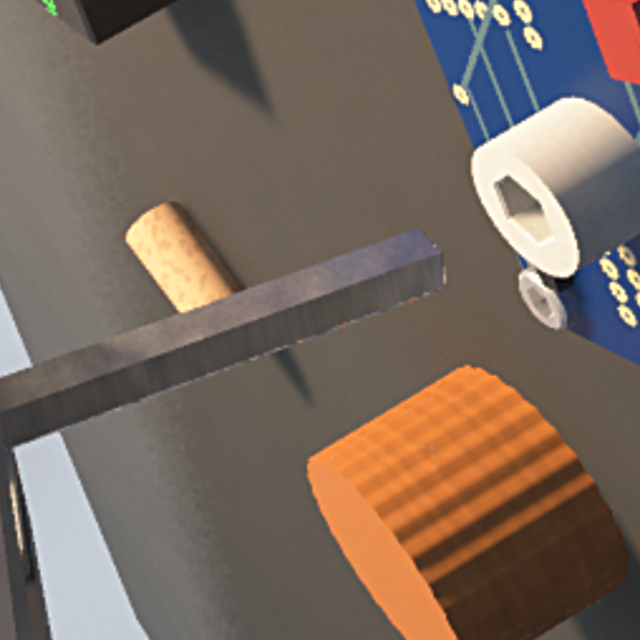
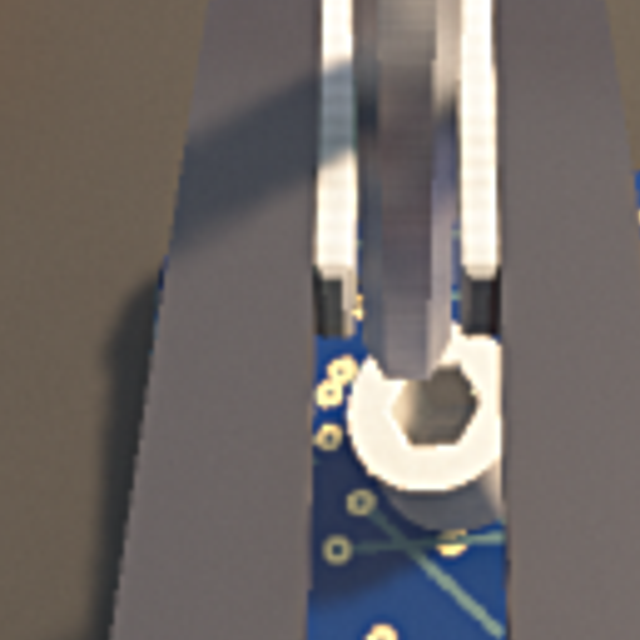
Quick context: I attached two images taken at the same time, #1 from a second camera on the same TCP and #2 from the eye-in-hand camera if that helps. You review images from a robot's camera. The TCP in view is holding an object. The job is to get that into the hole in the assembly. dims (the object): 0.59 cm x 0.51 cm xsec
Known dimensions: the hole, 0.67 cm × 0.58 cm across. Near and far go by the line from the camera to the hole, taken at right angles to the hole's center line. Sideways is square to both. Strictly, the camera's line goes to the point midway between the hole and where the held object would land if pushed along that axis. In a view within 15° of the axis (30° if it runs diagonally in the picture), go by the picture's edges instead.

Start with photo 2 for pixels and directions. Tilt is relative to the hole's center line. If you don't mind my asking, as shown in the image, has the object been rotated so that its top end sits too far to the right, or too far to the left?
Its top end sits 10° too far to the right.

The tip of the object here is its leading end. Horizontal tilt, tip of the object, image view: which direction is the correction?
Right

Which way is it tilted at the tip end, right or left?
left

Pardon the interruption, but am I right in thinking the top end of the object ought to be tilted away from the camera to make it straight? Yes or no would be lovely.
Yes
